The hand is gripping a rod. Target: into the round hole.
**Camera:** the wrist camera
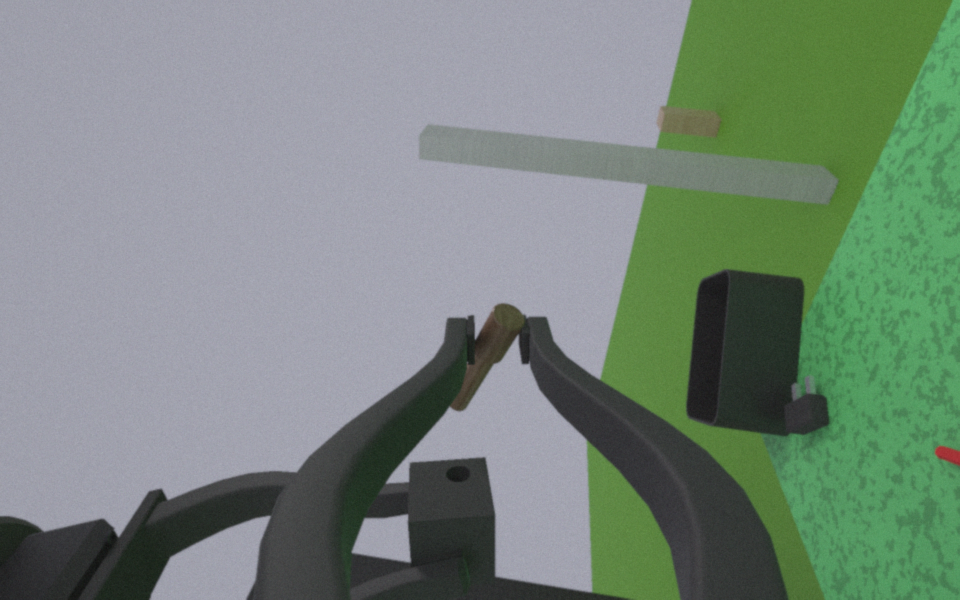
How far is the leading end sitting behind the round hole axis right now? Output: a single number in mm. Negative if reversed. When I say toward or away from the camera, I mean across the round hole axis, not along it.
20.6

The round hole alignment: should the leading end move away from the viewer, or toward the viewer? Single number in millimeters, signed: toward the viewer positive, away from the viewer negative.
20.6

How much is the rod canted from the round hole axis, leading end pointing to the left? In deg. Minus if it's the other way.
19

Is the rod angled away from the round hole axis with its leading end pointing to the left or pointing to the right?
left

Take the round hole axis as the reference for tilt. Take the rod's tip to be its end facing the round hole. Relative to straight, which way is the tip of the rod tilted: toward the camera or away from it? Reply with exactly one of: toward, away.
away

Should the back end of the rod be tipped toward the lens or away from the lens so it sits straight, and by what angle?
Away from the lens, 26°
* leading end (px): (457, 401)
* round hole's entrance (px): (458, 473)
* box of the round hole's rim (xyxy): [445, 465, 470, 482]
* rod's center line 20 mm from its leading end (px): (476, 370)
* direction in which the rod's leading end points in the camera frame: [-0.34, 0.65, 0.68]
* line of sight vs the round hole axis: 51°

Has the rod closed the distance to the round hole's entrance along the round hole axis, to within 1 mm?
no
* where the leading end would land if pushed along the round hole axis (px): (458, 436)
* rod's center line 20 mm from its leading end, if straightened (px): (456, 351)
